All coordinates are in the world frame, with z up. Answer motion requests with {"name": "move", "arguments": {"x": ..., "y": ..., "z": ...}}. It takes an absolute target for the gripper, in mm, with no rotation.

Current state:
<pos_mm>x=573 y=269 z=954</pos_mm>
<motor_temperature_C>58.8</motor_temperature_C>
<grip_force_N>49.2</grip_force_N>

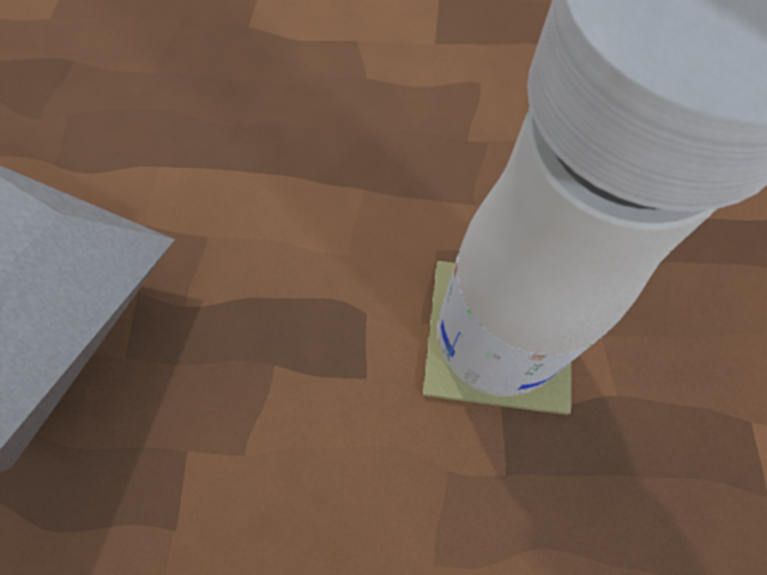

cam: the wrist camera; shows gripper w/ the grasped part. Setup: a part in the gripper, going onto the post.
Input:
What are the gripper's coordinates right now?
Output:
x=573 y=269 z=954
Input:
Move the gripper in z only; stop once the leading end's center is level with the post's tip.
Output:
{"name": "move", "arguments": {"x": 573, "y": 269, "z": 947}}
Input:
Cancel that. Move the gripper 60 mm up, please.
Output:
{"name": "move", "arguments": {"x": 573, "y": 269, "z": 1014}}
